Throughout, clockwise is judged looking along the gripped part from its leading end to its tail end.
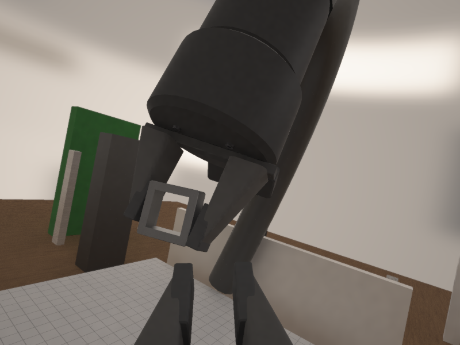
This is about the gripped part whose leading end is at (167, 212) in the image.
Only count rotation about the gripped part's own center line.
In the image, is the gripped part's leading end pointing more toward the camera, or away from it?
toward
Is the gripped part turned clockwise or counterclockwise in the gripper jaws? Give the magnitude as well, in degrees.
8.6 deg counterclockwise
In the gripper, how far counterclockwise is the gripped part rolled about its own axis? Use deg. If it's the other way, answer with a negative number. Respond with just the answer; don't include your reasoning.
8.6
